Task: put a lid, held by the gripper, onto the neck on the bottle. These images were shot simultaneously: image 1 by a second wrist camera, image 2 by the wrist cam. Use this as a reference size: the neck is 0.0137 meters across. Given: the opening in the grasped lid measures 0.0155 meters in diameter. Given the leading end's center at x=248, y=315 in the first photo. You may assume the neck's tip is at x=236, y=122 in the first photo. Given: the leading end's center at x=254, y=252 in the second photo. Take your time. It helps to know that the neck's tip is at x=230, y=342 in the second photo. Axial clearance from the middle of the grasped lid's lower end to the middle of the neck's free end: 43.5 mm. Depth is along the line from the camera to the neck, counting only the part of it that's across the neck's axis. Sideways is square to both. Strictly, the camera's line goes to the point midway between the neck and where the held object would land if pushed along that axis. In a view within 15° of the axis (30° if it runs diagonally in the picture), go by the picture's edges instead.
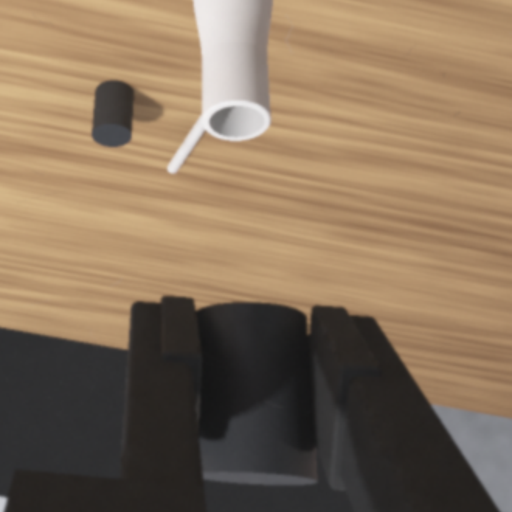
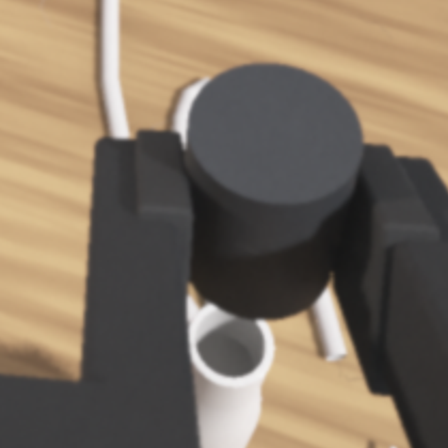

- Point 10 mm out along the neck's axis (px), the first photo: x=237, y=162
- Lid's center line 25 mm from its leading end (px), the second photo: x=271, y=142
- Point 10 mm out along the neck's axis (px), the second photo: x=236, y=323
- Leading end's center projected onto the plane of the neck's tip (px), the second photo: x=223, y=346
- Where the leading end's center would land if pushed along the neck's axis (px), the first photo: x=242, y=120
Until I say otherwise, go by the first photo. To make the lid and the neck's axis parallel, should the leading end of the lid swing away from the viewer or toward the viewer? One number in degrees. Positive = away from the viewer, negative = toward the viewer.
10
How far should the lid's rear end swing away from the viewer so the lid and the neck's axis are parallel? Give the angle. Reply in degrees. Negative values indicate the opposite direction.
-10
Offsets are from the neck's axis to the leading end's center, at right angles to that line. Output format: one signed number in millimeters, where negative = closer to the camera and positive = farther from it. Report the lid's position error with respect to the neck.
-0.6
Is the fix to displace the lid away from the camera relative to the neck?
Yes
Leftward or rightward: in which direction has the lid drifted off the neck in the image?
Rightward
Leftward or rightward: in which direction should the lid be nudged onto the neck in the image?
Leftward
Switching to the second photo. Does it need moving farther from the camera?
Yes.
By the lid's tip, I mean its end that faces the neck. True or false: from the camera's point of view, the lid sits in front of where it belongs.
True
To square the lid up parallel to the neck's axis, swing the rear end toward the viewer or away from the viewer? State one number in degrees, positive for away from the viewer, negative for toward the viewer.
-9
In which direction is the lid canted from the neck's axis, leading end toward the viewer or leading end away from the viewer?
Toward
